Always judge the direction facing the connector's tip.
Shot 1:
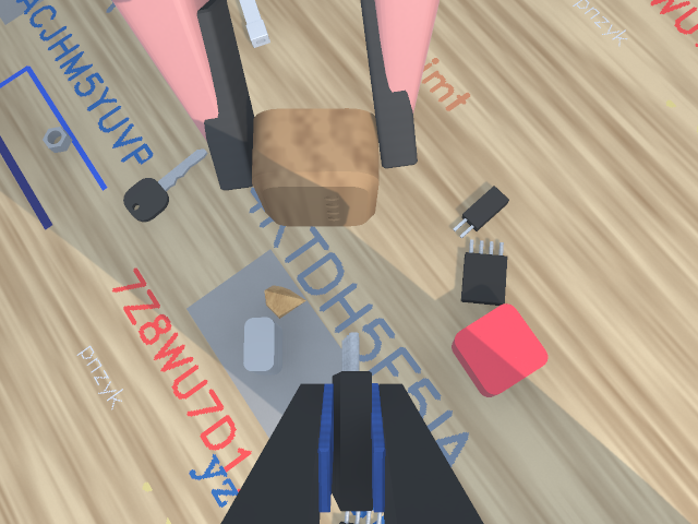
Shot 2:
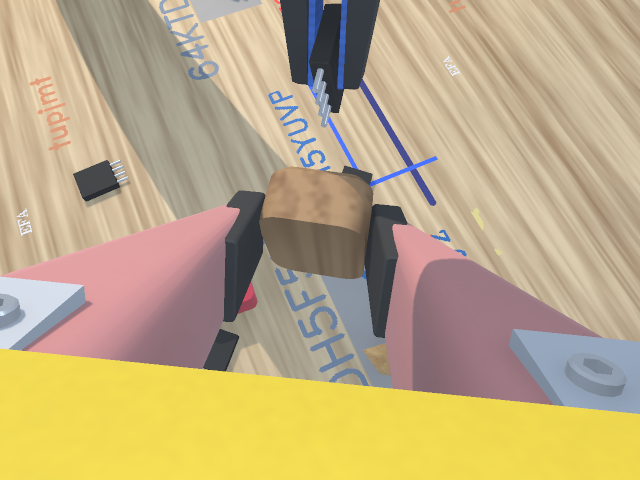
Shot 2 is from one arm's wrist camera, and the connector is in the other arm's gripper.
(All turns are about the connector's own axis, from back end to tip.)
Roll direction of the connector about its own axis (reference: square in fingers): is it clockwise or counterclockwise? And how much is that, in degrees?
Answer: 6° counterclockwise
